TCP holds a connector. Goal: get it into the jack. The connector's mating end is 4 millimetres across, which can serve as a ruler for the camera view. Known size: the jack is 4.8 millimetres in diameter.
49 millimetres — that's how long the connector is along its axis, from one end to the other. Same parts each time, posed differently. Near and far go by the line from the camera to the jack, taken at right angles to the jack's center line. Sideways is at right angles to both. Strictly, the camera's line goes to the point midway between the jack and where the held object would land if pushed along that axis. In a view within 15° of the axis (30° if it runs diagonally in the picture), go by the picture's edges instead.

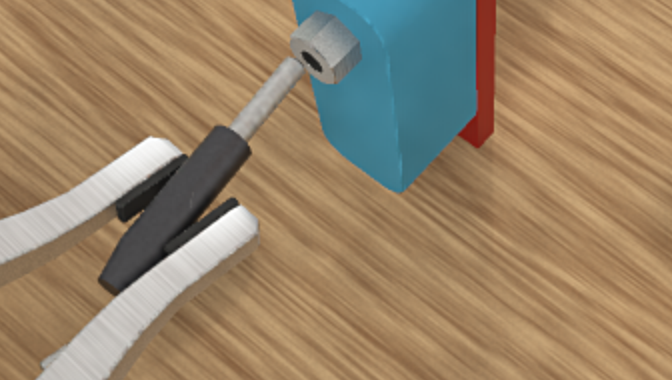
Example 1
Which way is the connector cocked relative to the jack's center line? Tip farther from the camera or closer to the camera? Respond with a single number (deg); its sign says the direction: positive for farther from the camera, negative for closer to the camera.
8.2
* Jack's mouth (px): (312, 61)
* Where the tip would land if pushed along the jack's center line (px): (307, 53)
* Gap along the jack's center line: 2.6 mm

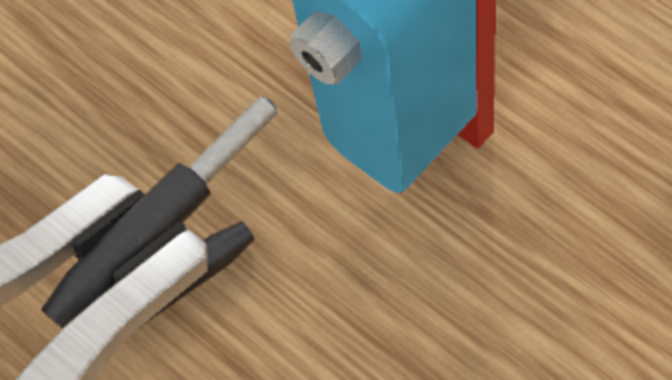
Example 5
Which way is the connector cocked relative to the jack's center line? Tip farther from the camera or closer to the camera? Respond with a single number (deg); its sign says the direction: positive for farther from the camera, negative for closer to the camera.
0.0
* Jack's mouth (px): (312, 61)
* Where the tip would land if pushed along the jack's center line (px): (312, 61)
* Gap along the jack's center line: 10.4 mm

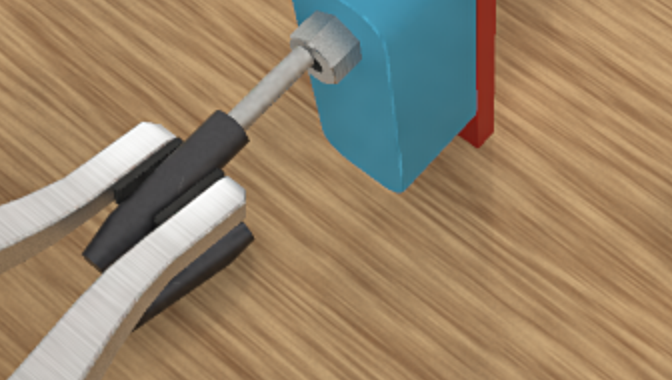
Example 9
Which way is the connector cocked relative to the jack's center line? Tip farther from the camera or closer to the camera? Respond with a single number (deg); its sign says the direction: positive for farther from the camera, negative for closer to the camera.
0.0
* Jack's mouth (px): (312, 61)
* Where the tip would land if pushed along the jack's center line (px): (309, 50)
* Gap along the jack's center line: 0.4 mm

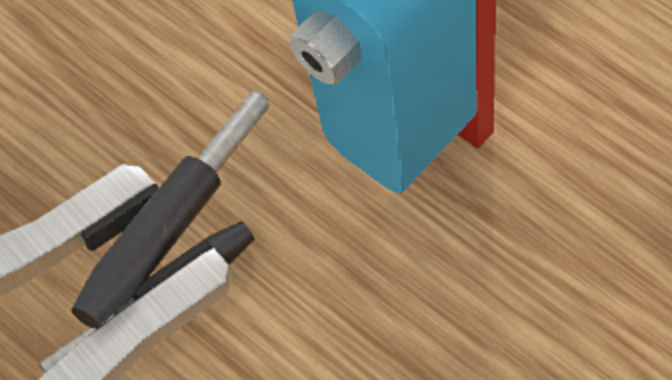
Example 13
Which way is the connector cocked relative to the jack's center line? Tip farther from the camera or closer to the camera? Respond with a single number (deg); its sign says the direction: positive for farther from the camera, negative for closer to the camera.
15.4
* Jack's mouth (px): (312, 61)
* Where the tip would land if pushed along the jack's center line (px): (299, 60)
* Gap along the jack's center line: 9.6 mm

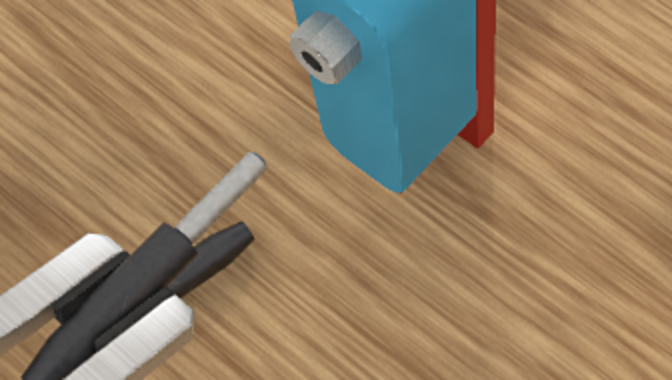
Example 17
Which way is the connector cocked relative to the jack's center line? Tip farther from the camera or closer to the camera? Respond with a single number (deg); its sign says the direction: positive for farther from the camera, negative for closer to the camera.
0.0
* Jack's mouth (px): (312, 61)
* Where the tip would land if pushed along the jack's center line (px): (343, 74)
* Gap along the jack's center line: 19.9 mm

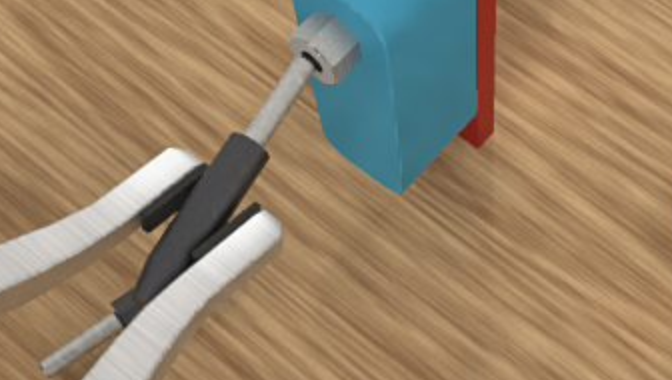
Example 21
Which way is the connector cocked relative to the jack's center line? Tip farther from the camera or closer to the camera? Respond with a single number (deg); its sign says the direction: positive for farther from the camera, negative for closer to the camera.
5.5
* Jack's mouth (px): (312, 61)
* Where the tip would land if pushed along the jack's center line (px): (311, 57)
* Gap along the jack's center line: 1.1 mm

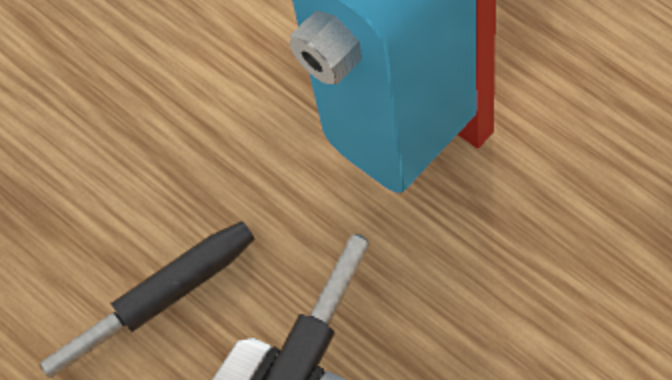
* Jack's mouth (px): (312, 61)
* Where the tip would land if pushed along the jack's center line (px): (399, 197)
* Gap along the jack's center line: 10.6 mm

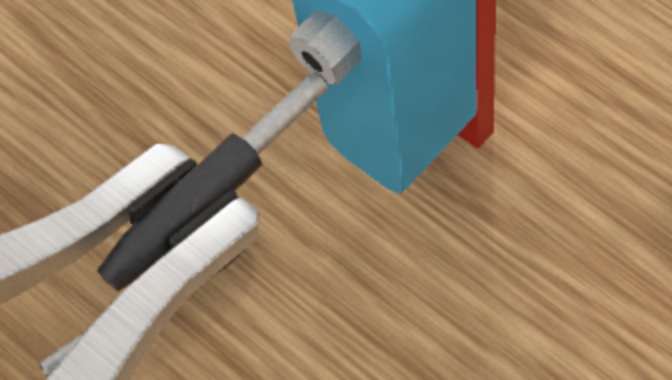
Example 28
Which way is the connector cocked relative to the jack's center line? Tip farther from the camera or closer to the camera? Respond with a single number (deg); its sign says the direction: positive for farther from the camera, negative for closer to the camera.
-0.6
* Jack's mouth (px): (312, 61)
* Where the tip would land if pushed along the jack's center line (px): (322, 78)
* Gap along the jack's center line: 0.2 mm
